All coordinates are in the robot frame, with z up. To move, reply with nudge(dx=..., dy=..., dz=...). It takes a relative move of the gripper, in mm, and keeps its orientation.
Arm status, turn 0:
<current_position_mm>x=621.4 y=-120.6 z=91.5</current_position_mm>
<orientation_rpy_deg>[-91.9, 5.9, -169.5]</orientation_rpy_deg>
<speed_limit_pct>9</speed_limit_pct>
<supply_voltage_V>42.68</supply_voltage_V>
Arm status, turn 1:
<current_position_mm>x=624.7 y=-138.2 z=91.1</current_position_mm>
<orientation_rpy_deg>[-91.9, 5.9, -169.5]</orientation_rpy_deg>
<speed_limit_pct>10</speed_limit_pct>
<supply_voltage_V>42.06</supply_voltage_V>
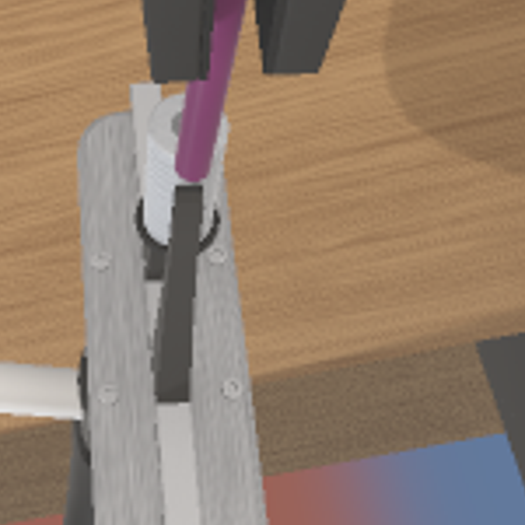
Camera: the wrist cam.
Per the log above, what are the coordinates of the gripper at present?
x=624.7 y=-138.2 z=91.1
